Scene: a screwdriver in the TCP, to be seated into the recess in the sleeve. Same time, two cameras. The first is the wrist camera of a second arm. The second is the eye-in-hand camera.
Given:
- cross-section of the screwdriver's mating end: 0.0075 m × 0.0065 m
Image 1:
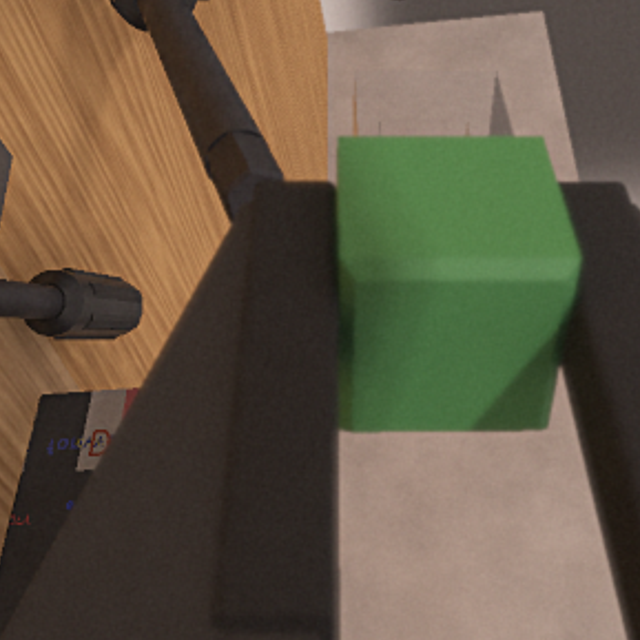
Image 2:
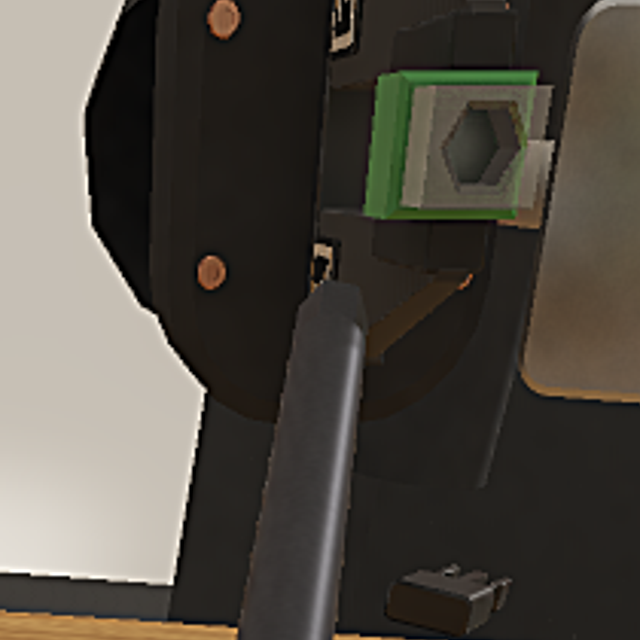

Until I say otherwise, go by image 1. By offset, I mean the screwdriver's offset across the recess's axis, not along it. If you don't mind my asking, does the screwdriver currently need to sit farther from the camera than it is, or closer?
closer
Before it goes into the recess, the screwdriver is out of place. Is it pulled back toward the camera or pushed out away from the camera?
Pushed out
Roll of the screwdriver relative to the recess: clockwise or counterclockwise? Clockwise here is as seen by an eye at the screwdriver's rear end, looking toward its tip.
Clockwise
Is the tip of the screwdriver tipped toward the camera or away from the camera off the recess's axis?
Toward
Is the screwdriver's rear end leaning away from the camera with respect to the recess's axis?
Yes
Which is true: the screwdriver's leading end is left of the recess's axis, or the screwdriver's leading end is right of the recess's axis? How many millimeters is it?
14.9 mm left
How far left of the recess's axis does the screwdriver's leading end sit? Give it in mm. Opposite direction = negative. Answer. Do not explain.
14.9
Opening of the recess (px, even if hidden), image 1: (420, 134)
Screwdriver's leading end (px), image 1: (257, 200)
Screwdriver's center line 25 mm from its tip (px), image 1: (214, 111)
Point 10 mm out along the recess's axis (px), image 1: (411, 70)
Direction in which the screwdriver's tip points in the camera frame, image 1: [0.29, 0.36, -0.89]
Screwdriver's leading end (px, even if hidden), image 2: (333, 313)
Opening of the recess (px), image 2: (485, 147)
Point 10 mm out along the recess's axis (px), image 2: (512, 148)
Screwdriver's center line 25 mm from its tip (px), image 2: (317, 419)
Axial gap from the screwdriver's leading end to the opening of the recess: 12.6 mm
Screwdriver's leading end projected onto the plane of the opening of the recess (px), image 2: (313, 301)
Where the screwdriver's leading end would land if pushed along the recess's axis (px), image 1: (250, 289)
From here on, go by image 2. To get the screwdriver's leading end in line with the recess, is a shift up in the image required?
Yes
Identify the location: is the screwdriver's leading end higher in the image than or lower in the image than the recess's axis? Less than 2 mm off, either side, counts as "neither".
Lower
